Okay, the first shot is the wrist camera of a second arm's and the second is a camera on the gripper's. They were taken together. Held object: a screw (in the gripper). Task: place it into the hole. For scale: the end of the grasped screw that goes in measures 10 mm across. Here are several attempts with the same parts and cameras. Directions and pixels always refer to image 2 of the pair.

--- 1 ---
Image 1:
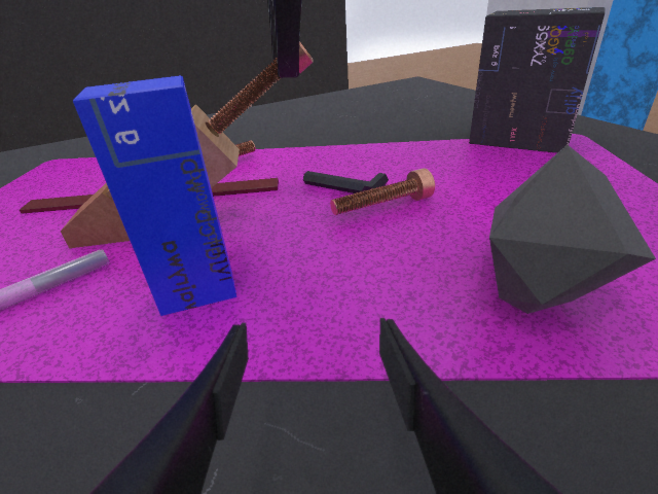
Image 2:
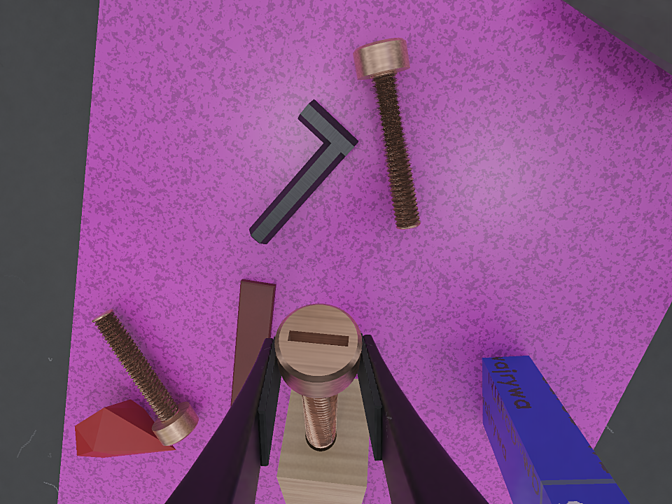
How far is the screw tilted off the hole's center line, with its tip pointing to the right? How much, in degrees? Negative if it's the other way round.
0

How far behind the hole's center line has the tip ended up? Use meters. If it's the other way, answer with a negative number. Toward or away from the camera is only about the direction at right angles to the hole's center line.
0.0000

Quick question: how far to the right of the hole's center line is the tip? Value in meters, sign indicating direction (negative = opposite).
0.0000
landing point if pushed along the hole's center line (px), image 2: [321, 435]

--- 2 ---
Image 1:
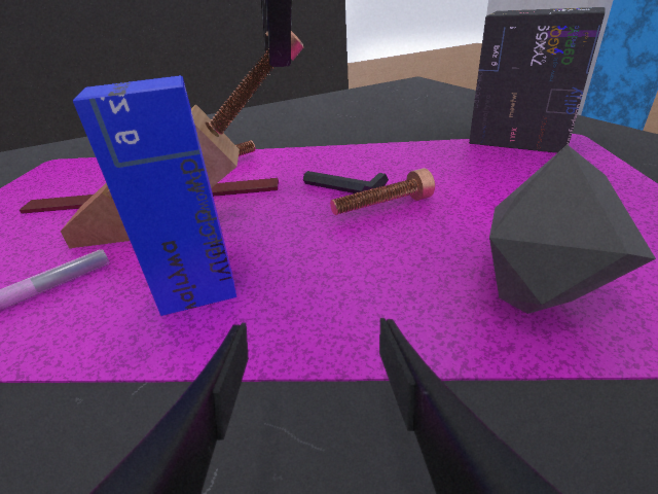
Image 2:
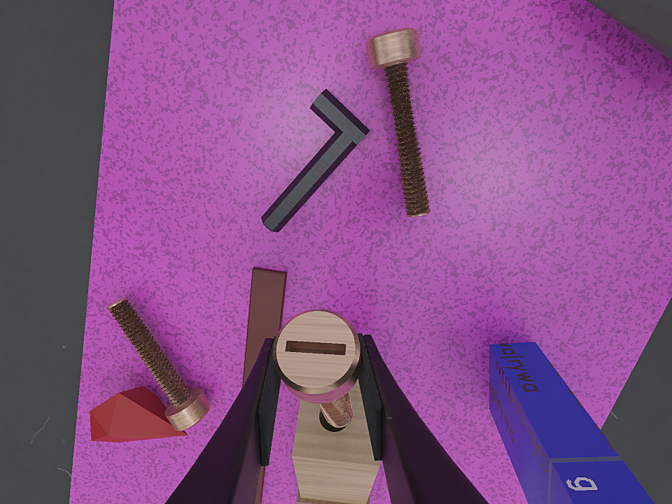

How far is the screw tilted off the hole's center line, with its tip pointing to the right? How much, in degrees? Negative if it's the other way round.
5

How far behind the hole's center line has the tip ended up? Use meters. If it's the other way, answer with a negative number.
0.0006

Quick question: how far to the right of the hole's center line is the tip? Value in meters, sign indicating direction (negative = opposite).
0.0015
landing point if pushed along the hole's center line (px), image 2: [338, 414]

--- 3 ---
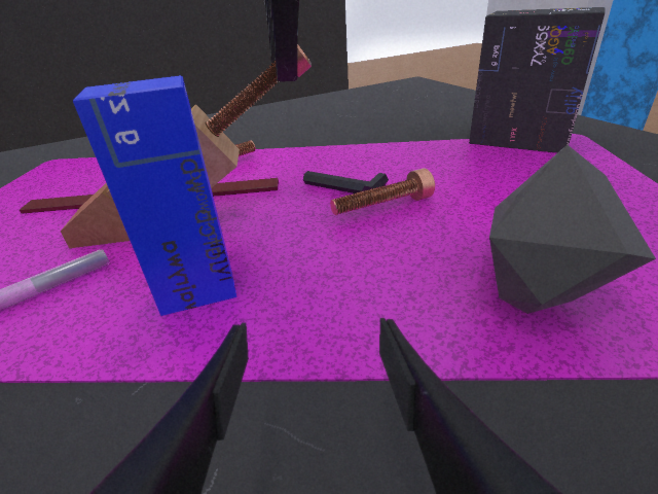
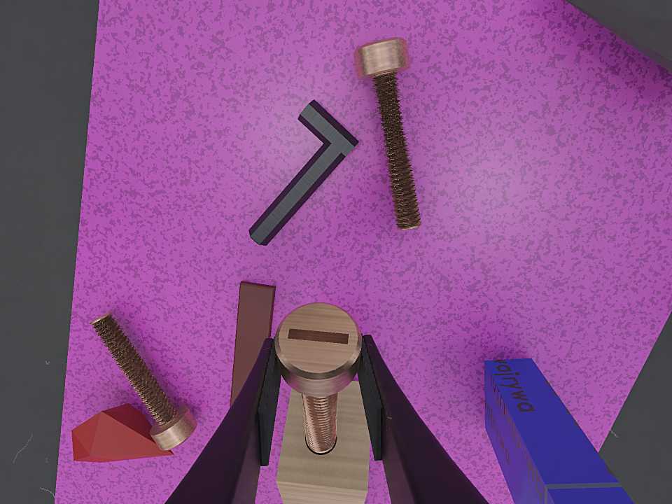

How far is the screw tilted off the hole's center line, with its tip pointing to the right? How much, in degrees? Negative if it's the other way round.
0

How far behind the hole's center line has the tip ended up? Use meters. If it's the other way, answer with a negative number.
0.0000

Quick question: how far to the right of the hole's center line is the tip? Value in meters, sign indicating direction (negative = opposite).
0.0000
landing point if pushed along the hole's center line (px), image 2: [321, 438]

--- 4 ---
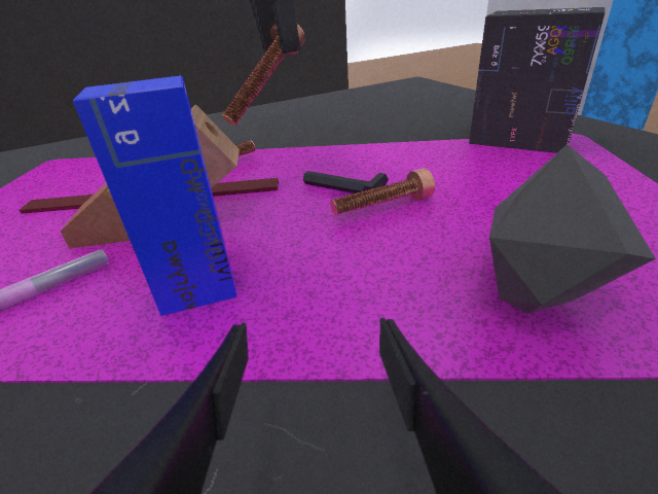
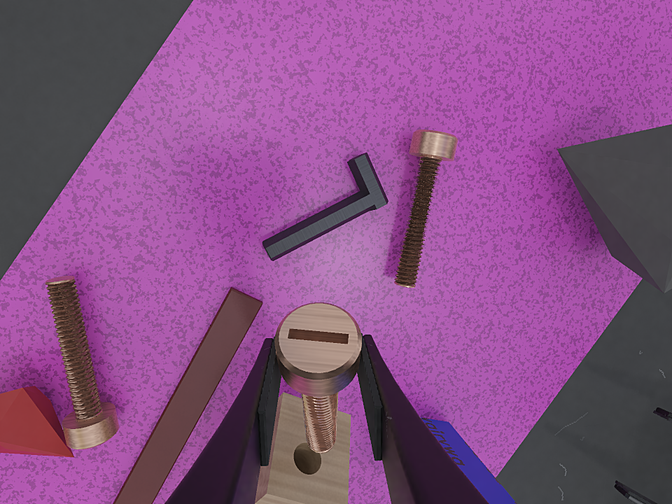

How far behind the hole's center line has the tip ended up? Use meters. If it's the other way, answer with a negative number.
0.0016

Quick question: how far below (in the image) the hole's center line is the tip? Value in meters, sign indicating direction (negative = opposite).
-0.0020
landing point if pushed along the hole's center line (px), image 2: [307, 450]

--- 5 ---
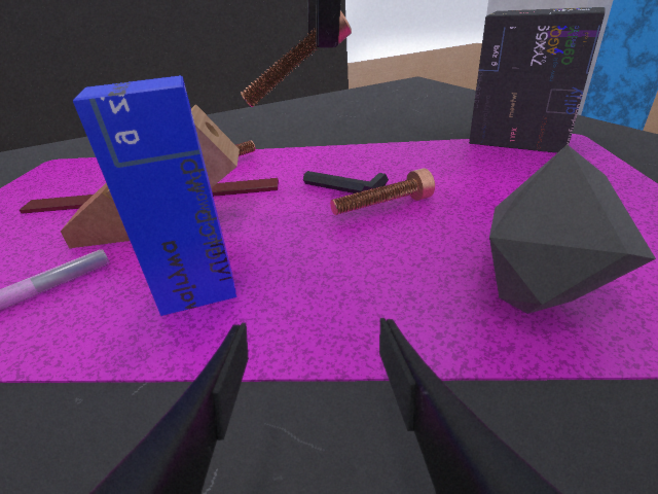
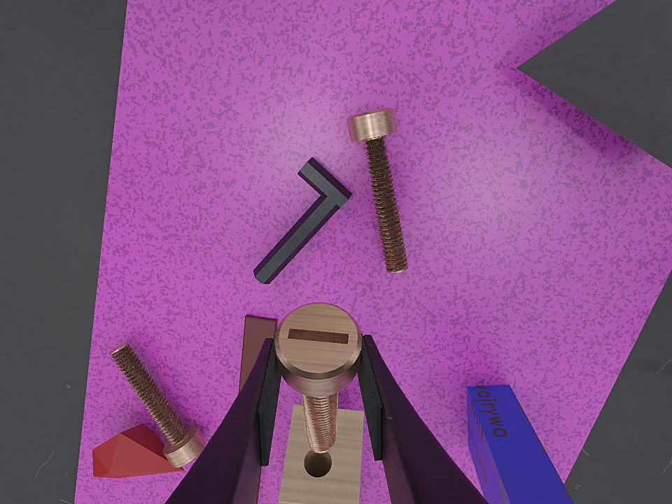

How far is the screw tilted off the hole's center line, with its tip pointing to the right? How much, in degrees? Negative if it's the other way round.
0

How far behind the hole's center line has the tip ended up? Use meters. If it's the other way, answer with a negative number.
0.0002

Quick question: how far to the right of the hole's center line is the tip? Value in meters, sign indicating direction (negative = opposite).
0.0014
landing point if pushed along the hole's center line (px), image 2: [321, 461]

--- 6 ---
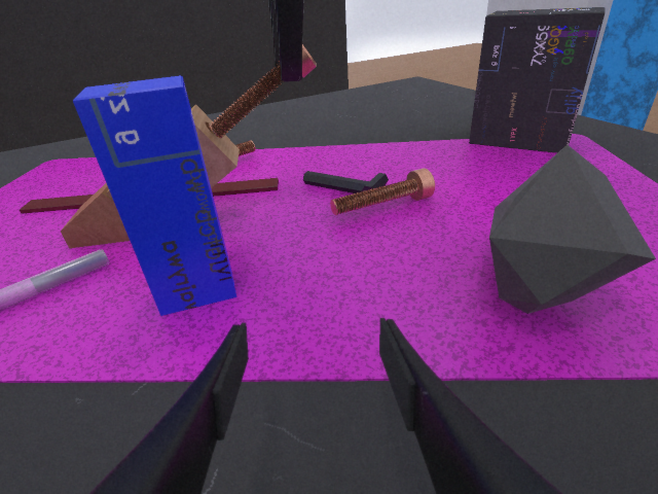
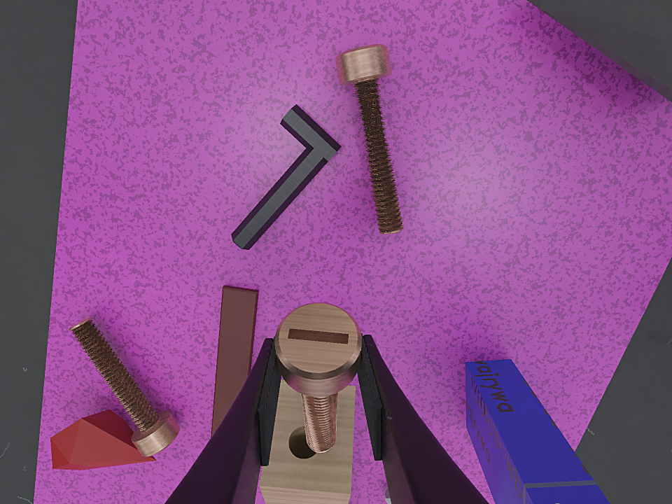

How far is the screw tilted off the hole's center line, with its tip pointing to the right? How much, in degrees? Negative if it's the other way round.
1

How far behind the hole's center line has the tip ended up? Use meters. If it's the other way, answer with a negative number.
0.0006

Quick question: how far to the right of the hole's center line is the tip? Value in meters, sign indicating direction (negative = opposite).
0.0055
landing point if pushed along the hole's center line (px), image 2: [320, 440]
